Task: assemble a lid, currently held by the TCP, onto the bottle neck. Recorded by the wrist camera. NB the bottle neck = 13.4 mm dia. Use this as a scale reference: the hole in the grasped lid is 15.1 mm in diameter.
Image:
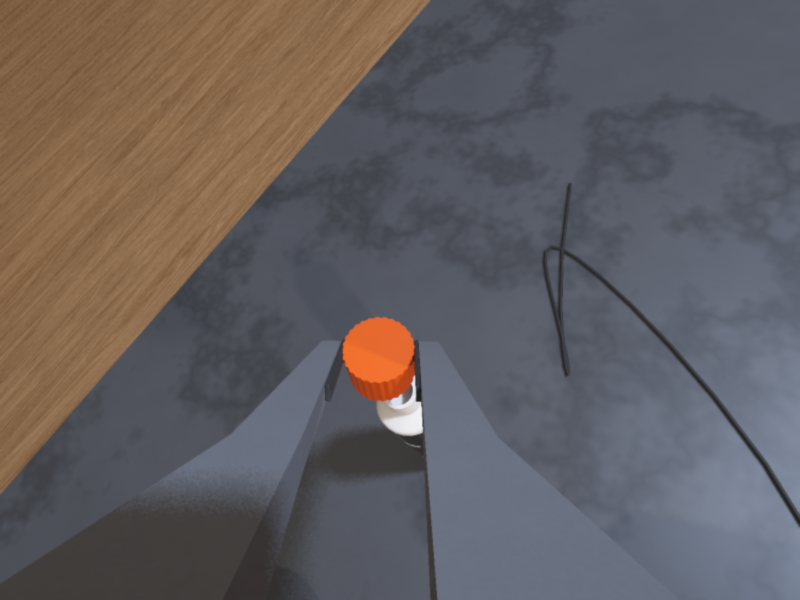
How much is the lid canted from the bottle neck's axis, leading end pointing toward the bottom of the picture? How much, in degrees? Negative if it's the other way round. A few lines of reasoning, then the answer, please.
Leading end at [382, 369]
10 mm back along its center line: [379, 356]
If it were straight, that would be at [373, 359]
The difference has a component of 2.4 px toward the top of the picture
At about 3.16 px/mm, that's 2.4 / 3.16 = 0.8 mm
Its rear end leans asin(0.8 / 10) = 5° that way, so its leading end points toward the bottom of the picture
So: 5

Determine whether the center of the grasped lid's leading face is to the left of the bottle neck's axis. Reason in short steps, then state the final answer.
Leading end at [382, 369], bottle neck at [398, 390]
Gap along the axis ≈ 30.3 mm
Pushed straight on, it lands at [404, 395]
Its miss has a component of 5.8 px to the right
Scale that way ≈ 2.65 px/mm
Offset = 5.8 / 2.65 = 2.2 mm
So: no

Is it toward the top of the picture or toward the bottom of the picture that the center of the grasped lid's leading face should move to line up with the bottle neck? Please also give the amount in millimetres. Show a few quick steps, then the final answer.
Leading end at [382, 369], bottle neck at [398, 390]
Gap along the axis ≈ 30.3 mm
Pushed straight on, it lands at [404, 395]
Its miss has a component of 5.3 px toward the bottom of the picture
Scale that way ≈ 2.65 px/mm
Offset = 5.3 / 2.65 = 2.0 mm
So: 2.0 mm up

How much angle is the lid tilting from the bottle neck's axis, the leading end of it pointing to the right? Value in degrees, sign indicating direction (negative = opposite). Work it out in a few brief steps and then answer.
Leading end at [382, 369]
10 mm back along its center line: [379, 356]
If it were straight, that would be at [373, 359]
The difference has a component of 6.2 px to the right
At about 3.23 px/mm, that's 6.2 / 3.23 = 1.9 mm
Its rear end leans asin(1.9 / 10) = 11° that way, so its leading end points to the left
So: -11
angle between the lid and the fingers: 45°
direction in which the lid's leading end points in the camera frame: [0.06, 0.51, 0.86]
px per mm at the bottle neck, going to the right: 2.6
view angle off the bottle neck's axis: 21°
